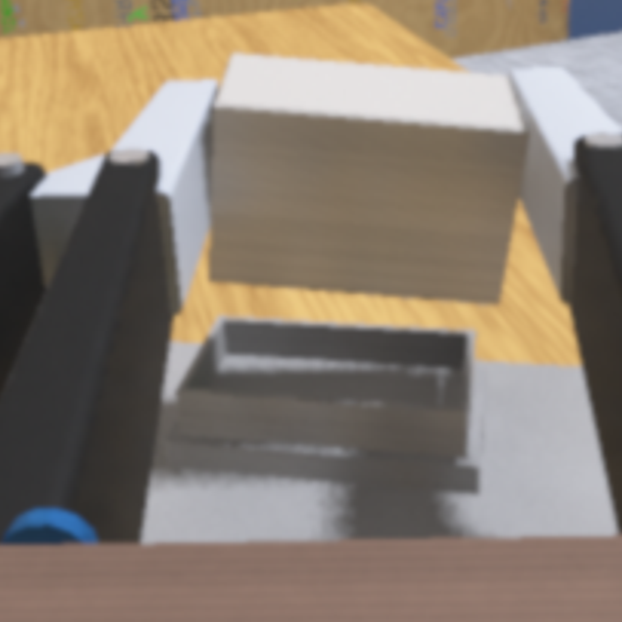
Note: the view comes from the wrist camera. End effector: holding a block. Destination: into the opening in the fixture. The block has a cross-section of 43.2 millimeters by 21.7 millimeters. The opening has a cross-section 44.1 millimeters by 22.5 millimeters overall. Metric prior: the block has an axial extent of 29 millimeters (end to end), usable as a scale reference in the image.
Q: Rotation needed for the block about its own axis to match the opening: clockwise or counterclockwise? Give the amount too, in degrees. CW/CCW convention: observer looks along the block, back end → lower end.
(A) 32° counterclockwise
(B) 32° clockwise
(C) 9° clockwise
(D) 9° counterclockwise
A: C

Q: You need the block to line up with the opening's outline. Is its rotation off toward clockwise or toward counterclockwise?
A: It's off toward counterclockwise.

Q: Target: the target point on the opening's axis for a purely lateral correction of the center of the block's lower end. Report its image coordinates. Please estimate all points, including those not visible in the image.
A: (325, 251)

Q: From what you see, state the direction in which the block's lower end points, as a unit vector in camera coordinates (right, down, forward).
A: [-0.08, 0.90, 0.43]

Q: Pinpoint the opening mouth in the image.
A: (331, 359)

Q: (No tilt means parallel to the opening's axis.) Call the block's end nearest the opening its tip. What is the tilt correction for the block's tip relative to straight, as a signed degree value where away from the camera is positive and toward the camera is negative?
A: -4°

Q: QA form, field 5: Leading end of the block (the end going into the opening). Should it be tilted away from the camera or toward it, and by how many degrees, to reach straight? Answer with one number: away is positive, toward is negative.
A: -4°

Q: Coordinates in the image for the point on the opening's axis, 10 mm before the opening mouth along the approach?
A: (328, 307)

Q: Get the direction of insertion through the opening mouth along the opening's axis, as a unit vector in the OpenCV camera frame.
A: [0.05, 0.93, 0.37]

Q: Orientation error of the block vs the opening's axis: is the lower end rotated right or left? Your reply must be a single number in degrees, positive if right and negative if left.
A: -7

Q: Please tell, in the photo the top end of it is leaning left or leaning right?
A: right

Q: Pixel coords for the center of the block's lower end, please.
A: (353, 259)

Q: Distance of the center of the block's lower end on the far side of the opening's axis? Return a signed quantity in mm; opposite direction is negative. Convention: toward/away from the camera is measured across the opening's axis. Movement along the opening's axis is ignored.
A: -3.1

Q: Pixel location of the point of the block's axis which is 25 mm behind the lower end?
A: (369, 111)

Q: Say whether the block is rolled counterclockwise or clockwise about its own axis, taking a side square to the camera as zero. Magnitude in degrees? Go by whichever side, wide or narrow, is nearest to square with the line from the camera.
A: Counterclockwise, 3°

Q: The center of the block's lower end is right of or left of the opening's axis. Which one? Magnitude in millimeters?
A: Right, 4.3 mm

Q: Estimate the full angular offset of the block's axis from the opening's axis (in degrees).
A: 8°
